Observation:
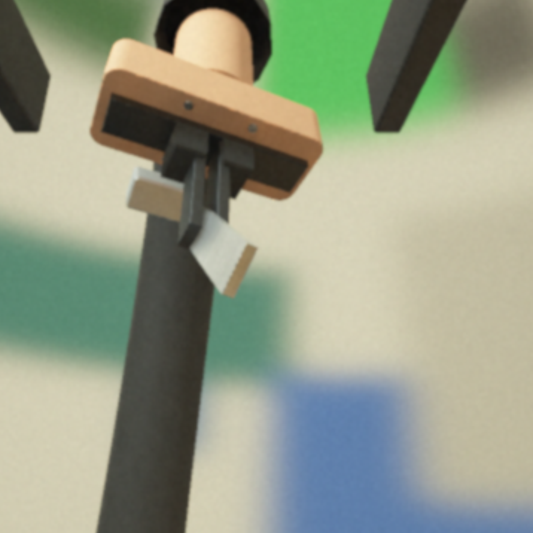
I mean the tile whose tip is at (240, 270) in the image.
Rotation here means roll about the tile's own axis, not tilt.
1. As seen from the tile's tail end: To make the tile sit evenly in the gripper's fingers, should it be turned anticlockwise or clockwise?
clockwise
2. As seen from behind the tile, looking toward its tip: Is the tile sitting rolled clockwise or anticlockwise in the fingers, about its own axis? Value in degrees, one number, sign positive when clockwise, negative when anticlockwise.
-8
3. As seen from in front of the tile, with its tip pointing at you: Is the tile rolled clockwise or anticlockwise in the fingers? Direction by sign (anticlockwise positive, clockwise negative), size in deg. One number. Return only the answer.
-8
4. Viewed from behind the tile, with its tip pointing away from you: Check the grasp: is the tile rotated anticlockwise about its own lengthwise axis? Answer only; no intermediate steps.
yes
